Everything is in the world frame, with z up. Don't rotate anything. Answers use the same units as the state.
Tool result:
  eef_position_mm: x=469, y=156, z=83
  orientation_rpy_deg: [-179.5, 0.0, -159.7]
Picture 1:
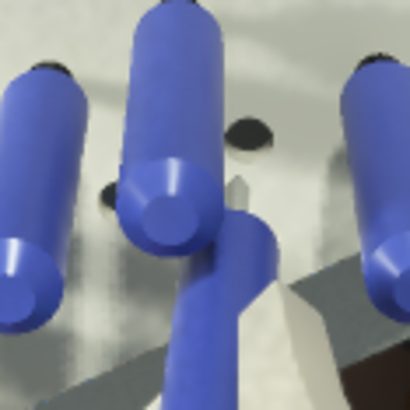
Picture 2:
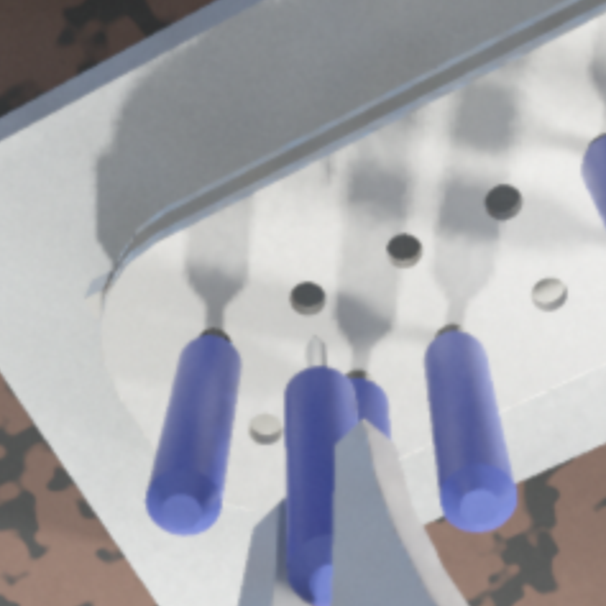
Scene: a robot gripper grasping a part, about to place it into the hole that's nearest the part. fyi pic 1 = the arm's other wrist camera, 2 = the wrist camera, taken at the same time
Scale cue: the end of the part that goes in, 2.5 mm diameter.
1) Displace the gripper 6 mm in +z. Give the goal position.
x=469, y=156, z=89
